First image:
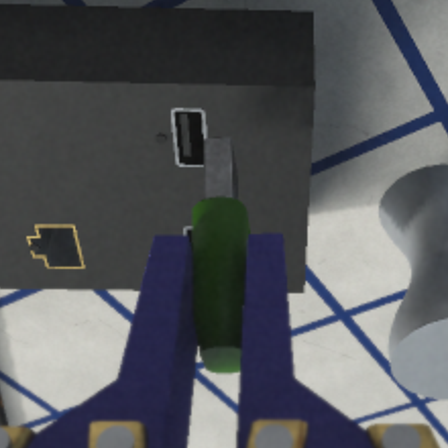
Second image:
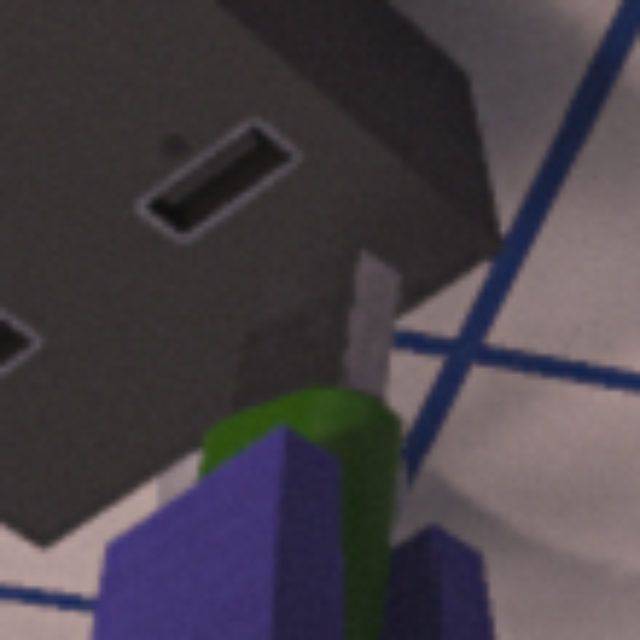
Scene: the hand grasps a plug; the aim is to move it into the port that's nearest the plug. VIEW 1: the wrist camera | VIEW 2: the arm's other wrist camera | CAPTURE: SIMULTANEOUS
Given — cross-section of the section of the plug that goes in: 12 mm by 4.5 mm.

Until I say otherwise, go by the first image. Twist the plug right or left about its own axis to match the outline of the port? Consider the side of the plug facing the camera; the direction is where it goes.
right
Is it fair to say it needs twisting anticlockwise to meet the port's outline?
No
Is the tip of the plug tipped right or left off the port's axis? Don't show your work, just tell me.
left
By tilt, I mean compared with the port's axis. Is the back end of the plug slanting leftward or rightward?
It slants rightward.
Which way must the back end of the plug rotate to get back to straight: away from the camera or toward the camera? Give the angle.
Toward the camera, 17°
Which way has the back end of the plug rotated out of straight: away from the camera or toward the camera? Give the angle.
Away from the camera, 17°
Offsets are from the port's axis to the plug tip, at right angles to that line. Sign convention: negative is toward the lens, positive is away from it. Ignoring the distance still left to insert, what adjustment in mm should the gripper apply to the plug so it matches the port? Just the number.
5.7
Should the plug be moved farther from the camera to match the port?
Yes
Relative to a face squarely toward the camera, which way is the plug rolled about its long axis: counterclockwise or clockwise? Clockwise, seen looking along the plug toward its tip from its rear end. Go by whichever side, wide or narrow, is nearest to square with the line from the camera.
counterclockwise
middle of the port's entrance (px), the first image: (190, 138)
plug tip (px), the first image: (221, 156)
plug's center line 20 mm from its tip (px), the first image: (223, 265)
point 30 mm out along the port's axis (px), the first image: (174, 262)
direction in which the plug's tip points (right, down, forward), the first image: [-0.05, -0.91, 0.41]
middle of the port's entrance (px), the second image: (218, 181)
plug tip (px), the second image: (325, 283)
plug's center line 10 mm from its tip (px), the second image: (307, 402)
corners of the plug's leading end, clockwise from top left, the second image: (250, 292), (361, 245), (403, 273), (291, 318)
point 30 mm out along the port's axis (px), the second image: (226, 481)
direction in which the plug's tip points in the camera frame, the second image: [0.15, -0.75, 0.64]
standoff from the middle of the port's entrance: 10.2 mm
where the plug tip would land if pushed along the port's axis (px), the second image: (316, 192)
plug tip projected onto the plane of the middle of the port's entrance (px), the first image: (224, 117)
